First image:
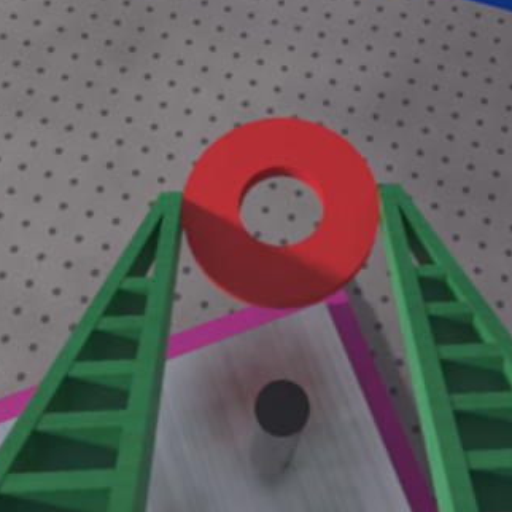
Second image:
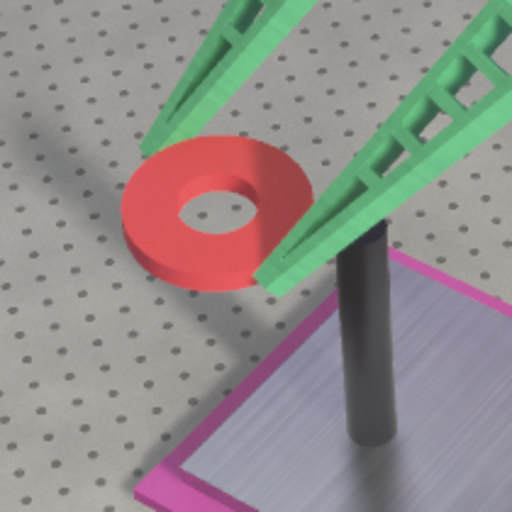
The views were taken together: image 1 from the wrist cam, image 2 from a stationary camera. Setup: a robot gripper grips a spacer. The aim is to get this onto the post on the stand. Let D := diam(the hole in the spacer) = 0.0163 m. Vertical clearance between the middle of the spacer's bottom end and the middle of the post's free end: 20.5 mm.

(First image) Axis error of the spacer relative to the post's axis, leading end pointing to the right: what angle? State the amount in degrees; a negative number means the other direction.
+3.4
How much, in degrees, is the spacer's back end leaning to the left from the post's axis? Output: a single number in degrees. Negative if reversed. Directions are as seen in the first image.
+3.4
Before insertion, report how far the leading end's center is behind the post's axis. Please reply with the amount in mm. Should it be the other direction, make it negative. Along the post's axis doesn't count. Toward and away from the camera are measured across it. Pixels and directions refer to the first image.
+32.1
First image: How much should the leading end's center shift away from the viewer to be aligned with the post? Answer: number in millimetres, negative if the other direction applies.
-32.1
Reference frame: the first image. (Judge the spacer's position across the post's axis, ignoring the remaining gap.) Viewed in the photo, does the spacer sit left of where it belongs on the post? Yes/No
Yes
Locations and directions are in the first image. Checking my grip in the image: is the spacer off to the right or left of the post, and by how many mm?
Left, 6.4 mm
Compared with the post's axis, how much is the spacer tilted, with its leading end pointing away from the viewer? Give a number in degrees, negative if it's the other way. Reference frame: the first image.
+0.7
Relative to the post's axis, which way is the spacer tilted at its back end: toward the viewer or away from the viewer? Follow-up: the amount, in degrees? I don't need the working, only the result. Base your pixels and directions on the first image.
toward, 0.7 deg
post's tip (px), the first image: (282, 407)
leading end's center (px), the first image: (281, 214)
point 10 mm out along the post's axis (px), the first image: (284, 398)
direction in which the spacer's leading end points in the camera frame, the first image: [-0.01, 0.46, 0.89]
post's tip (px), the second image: (360, 226)
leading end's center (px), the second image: (218, 221)
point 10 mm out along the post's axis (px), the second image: (358, 190)
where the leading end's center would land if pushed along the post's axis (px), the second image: (225, 295)
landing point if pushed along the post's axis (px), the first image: (276, 250)
